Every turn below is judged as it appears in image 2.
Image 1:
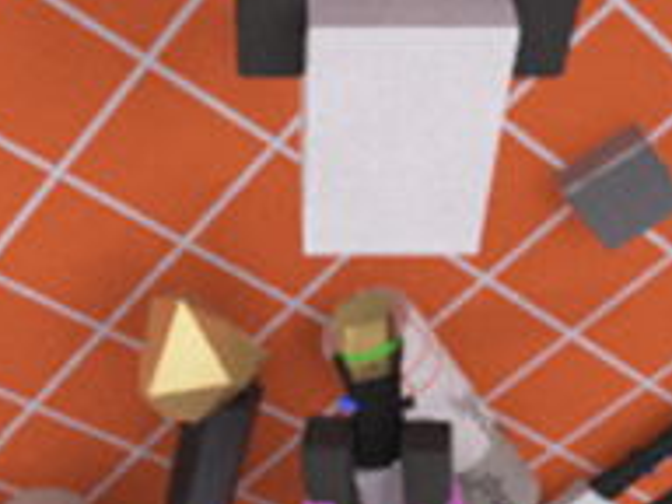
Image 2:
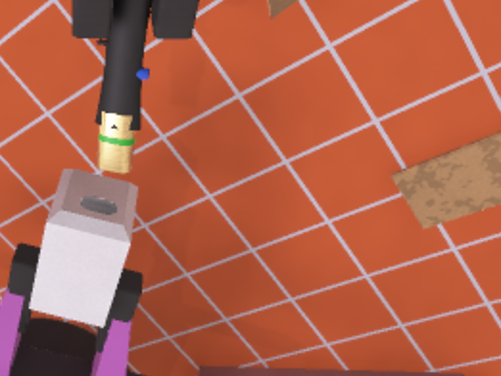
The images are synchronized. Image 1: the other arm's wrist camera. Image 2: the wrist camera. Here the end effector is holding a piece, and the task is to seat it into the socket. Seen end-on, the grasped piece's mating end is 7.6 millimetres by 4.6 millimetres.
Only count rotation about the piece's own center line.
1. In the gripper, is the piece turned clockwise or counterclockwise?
Clockwise
